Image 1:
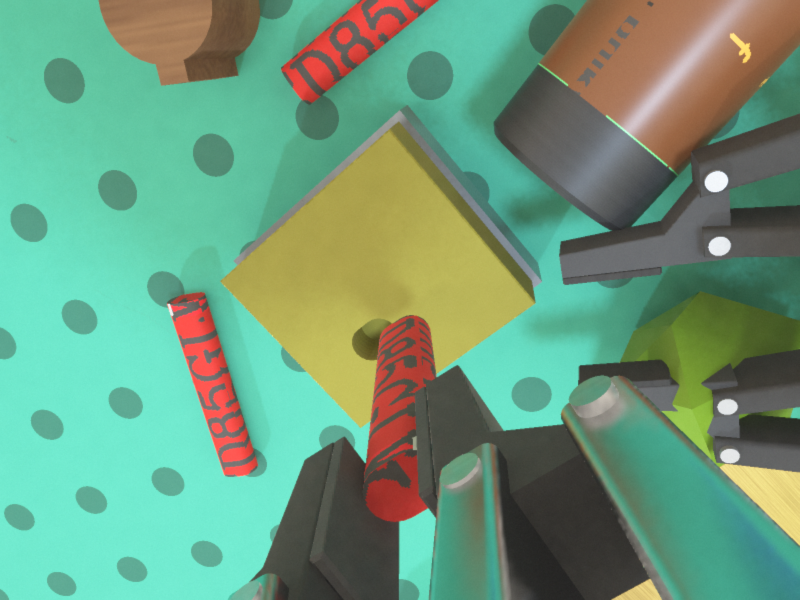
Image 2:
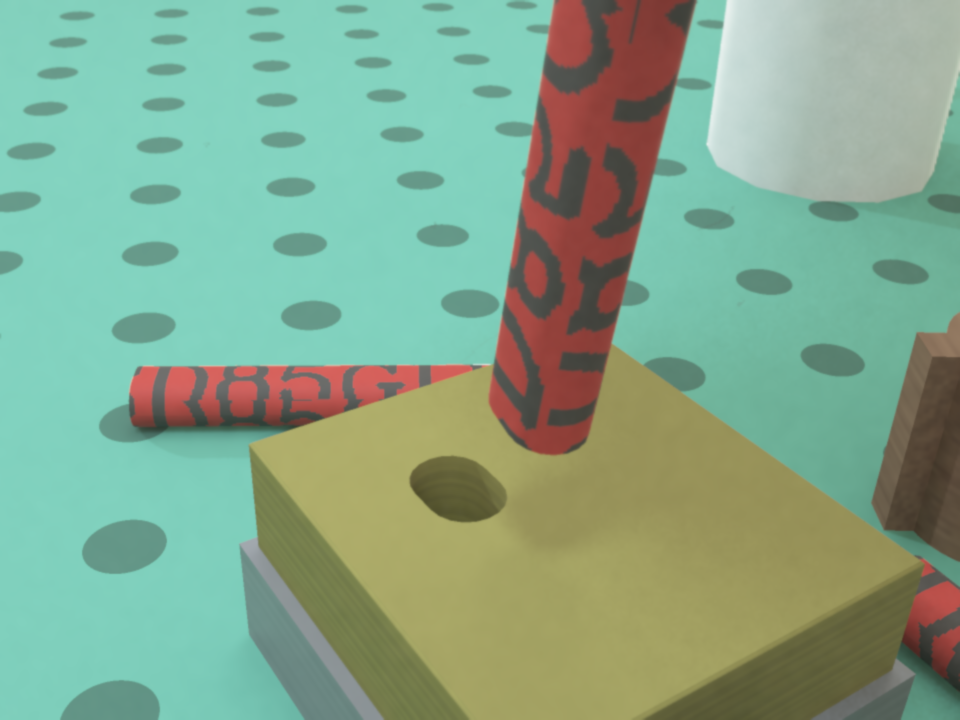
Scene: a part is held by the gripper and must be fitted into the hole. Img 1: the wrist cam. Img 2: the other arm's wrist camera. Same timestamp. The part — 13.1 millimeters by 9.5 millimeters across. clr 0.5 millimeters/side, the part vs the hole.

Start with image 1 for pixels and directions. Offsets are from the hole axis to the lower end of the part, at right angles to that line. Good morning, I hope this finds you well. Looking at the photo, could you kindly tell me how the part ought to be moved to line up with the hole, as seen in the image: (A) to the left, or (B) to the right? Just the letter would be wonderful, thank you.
A

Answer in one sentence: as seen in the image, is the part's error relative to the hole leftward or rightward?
Its error is rightward.

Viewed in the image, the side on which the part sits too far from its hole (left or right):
Right

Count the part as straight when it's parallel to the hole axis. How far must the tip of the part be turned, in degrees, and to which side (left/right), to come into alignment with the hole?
5 degrees, right

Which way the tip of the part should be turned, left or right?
It should be turned to the right.

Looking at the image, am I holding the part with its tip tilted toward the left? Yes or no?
Yes

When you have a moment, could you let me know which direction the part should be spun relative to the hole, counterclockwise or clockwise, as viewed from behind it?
Counterclockwise

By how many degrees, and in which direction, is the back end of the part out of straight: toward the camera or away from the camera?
8°, toward the camera

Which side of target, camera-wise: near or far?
Near.

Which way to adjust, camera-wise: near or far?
Far.
